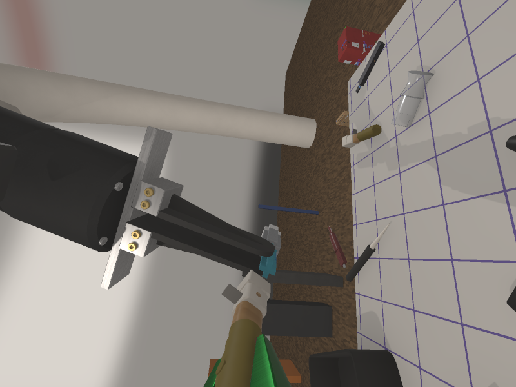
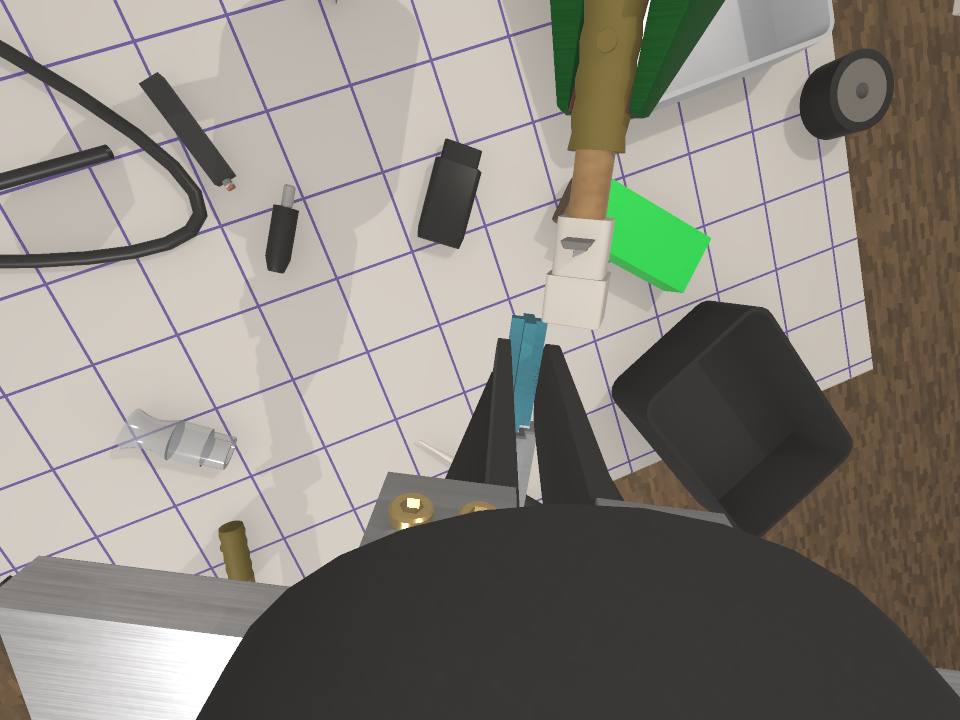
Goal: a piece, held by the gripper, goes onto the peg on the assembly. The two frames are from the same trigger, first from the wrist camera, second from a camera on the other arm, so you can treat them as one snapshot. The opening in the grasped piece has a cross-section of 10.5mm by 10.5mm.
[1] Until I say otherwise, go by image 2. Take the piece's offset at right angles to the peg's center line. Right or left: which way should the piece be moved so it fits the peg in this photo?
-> left
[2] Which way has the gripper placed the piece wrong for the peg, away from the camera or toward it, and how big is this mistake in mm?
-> Toward the camera, 2.7 mm.
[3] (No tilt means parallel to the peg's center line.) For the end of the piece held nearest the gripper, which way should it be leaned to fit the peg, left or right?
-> right
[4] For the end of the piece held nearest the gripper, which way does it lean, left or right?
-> left
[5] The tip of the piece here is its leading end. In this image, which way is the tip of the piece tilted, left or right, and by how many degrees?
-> Right, 3 degrees
